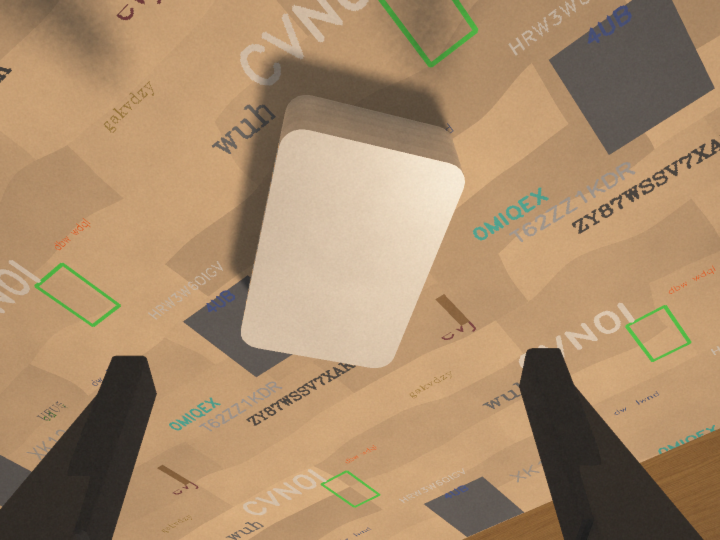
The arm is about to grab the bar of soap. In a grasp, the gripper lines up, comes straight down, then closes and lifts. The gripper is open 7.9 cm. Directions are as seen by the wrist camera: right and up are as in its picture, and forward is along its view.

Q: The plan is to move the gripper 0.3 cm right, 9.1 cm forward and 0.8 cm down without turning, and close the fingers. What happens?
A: A finger catches its edge, and pushes it aside.

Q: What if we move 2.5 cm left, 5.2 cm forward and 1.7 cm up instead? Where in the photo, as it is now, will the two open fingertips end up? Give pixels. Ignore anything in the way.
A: (125, 288) and (393, 284)

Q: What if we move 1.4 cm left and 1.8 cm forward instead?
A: (120, 362) and (447, 356)
